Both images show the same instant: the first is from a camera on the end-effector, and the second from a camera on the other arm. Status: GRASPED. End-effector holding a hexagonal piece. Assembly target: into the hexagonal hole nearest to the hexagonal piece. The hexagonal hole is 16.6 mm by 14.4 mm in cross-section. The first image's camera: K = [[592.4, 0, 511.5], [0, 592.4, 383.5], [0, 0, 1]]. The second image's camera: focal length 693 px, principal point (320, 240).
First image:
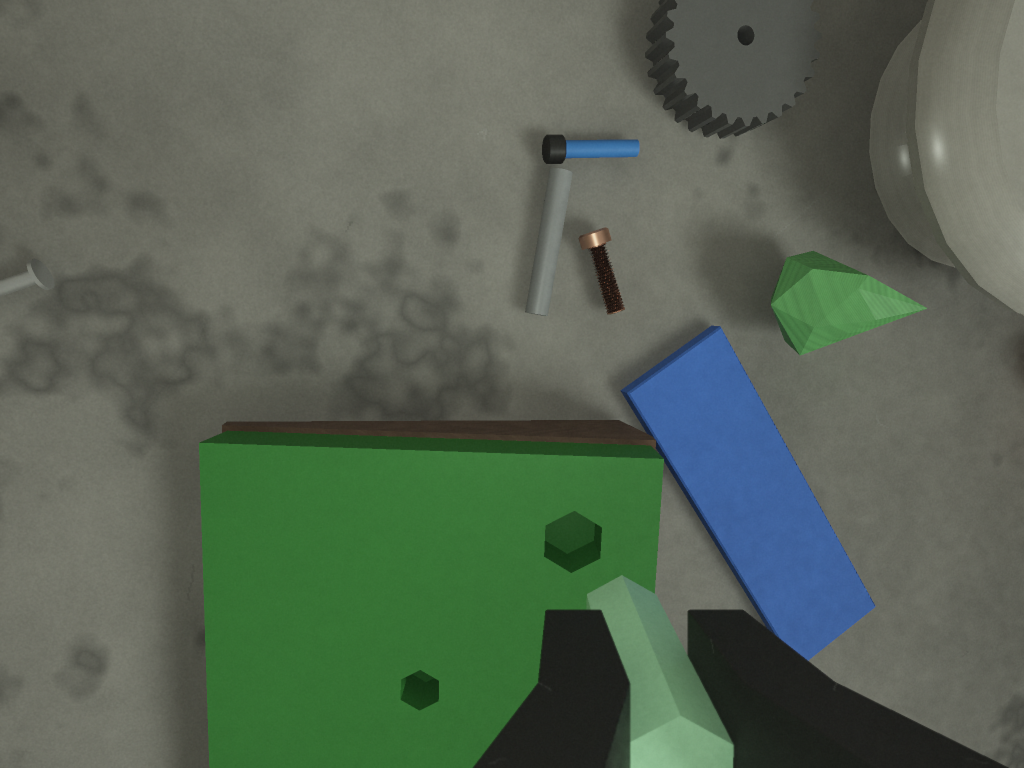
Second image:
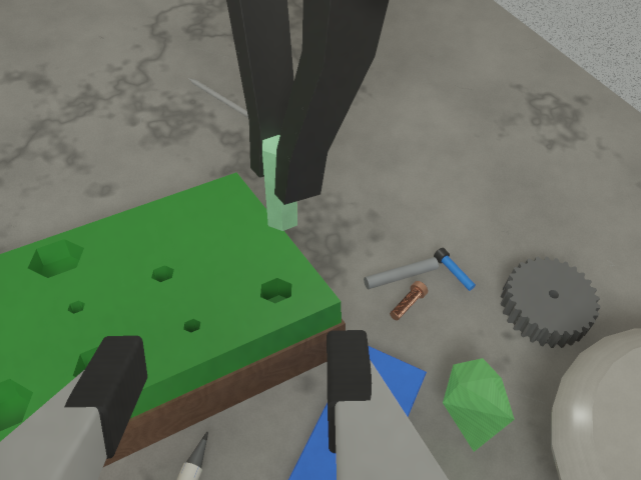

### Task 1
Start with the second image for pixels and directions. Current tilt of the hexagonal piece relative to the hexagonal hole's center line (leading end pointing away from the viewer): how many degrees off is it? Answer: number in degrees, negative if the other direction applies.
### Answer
-1
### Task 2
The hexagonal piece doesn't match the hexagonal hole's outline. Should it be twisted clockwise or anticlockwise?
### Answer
clockwise
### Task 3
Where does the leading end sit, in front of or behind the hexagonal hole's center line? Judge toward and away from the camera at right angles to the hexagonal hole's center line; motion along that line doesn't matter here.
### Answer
in front
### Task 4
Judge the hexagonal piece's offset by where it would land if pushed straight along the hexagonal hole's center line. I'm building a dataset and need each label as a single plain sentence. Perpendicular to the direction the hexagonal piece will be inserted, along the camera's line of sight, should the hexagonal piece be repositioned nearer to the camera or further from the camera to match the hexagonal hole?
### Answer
It should be repositioned further from the camera.
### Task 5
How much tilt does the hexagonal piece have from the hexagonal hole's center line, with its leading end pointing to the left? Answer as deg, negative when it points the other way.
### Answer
1
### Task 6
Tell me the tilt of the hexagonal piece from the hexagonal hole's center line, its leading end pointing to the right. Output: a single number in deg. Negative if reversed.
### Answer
-1
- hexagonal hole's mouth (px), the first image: (572, 542)
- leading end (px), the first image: (621, 613)
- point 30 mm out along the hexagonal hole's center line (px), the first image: (587, 599)
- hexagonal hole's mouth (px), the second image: (276, 290)
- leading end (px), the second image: (283, 220)
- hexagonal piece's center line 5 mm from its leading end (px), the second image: (282, 211)
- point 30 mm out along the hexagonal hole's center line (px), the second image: (271, 243)
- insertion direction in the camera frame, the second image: [0.03, 0.74, 0.67]
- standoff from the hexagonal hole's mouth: 44.4 mm
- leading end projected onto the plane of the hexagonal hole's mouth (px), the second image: (289, 291)
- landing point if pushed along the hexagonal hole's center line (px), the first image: (589, 524)
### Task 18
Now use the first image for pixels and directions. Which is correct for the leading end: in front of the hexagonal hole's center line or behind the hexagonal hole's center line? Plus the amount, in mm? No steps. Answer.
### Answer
3.3 mm in front
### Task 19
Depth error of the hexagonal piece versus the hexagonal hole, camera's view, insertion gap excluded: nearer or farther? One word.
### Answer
nearer
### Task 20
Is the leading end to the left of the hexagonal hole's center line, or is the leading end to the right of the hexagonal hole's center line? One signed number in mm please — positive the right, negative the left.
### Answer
5.4
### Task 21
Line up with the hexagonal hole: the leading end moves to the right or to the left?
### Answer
left
